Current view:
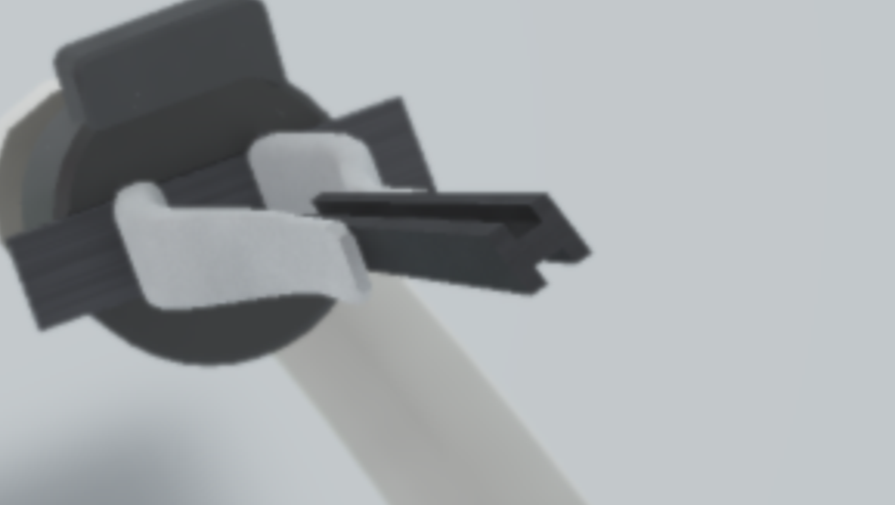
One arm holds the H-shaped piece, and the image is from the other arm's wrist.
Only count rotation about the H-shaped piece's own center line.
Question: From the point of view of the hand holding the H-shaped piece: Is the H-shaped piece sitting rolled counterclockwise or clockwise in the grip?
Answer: clockwise
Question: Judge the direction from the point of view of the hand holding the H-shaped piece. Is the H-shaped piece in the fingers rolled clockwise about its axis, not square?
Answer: yes
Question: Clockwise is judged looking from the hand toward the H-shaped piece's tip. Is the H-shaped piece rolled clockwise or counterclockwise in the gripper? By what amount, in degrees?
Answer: clockwise, 16 degrees
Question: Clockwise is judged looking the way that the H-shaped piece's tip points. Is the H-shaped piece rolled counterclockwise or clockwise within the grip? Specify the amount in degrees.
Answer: clockwise, 16 degrees
